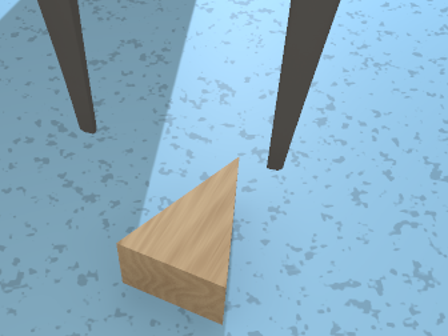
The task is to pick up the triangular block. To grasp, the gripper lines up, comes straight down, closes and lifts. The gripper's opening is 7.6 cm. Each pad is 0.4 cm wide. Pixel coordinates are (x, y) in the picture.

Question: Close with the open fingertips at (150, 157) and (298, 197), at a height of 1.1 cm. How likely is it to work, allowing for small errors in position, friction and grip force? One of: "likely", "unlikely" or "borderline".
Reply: borderline
